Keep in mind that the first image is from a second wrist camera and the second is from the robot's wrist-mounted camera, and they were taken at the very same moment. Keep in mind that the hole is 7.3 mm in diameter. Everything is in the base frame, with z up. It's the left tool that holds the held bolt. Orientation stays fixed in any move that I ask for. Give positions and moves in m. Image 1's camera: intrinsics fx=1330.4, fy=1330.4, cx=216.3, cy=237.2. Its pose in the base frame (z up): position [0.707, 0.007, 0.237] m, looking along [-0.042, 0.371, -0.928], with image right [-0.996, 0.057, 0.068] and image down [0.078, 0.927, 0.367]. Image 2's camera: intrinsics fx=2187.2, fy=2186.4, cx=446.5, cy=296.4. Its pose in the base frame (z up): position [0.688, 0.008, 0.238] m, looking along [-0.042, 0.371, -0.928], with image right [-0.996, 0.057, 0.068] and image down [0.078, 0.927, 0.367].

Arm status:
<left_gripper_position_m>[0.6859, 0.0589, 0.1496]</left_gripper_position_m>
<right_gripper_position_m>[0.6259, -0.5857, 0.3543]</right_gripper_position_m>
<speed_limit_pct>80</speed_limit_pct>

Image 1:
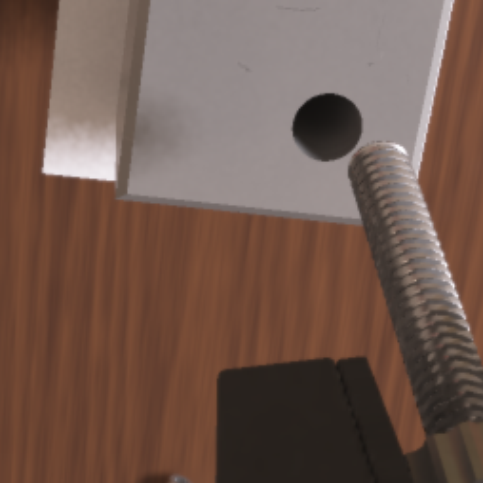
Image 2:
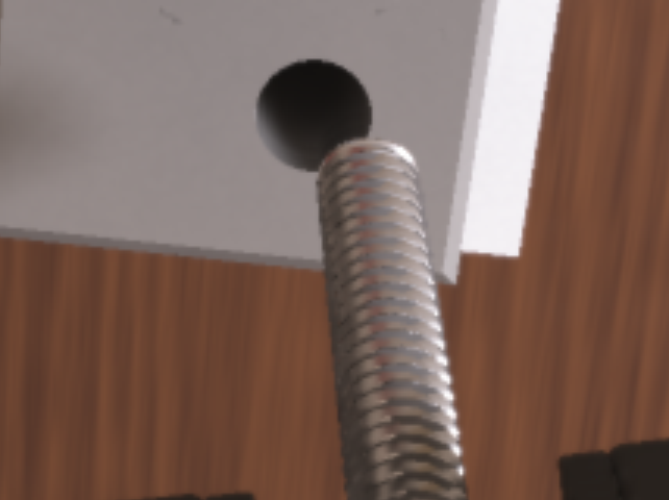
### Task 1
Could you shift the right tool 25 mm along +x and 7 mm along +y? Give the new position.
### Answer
[0.6509, -0.5787, 0.3543]
